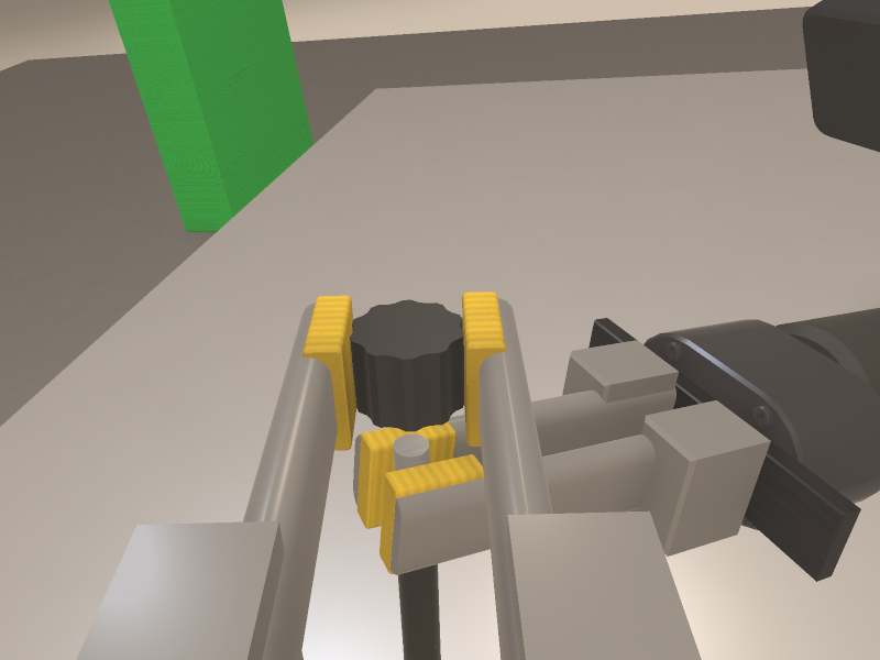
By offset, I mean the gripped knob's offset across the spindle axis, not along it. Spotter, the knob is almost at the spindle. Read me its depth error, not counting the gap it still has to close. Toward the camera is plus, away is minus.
-2.6 mm
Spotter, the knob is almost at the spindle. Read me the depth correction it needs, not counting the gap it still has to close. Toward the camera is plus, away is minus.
+2.6 mm
